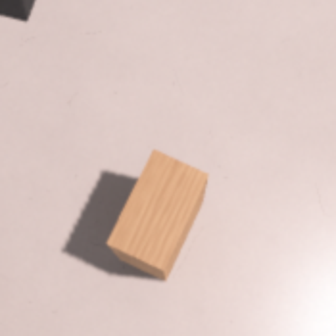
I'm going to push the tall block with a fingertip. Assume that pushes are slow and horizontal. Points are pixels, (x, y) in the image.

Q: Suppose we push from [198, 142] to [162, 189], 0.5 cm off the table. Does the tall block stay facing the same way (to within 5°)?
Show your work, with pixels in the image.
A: In the image, it goes mostly down.
The center of mass is at [160, 221]. Projected to the push's height, it's at [161, 229].
The push's line passes left of the center of mass.
Pushing down, left of the center of mass, turns it counterclockwise.
Answer: No.
